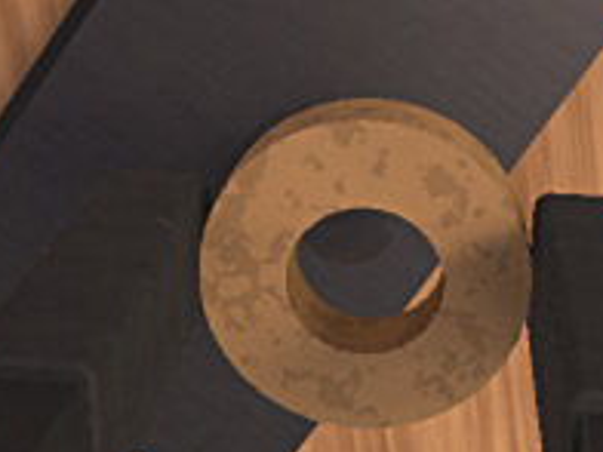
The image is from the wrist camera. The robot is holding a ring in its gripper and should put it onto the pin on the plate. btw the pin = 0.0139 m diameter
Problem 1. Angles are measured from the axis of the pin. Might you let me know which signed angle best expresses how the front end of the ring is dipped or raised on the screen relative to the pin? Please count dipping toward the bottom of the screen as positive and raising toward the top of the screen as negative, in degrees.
-6°
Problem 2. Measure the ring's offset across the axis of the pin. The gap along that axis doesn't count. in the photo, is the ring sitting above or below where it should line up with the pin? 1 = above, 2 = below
1
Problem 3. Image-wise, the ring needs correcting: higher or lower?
Lower
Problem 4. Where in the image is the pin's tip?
[349, 218]
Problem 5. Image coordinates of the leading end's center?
[370, 250]
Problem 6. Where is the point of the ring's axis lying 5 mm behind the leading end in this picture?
[367, 269]
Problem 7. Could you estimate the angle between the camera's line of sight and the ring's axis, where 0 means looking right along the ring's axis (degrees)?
21°
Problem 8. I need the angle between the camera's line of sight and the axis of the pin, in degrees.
14°
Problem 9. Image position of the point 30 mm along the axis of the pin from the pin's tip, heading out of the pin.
[365, 281]
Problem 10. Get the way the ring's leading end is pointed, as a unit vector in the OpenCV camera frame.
[0.04, -0.39, 0.92]
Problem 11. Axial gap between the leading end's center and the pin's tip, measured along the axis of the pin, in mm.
Can't tell exactly from nearly end-on: roughly 35 to 52 mm. A side view would help.
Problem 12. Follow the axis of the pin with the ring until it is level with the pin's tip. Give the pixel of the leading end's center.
[347, 168]
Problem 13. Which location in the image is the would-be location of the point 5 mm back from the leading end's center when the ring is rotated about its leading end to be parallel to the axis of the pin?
[374, 264]
